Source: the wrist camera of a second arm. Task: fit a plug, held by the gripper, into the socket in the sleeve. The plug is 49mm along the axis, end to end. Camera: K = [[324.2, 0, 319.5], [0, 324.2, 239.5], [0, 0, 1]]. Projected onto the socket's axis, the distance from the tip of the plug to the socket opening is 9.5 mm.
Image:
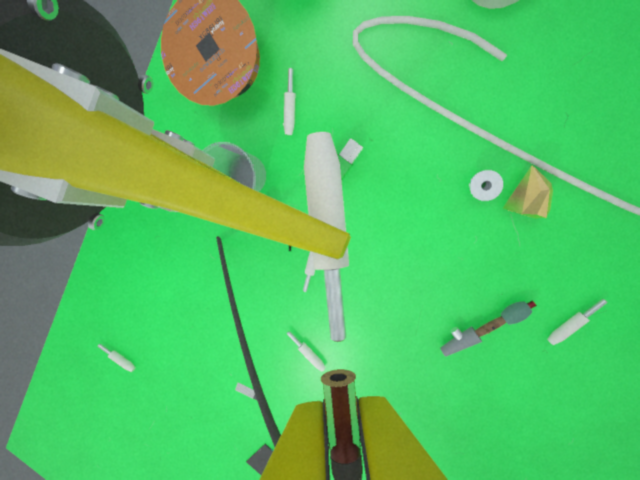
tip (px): [338, 340]
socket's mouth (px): [338, 377]
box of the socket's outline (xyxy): [329, 373, 347, 381]
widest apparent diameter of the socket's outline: 18 px
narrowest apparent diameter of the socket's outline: 8 px
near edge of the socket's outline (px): [338, 381]
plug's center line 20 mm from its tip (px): [330, 258]
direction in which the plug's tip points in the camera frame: [0.10, 0.99, 0.05]
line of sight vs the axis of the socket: 64°
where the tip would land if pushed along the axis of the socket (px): [342, 378]
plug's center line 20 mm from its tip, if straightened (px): [330, 258]
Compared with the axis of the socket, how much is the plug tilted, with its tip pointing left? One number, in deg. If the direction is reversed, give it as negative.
0
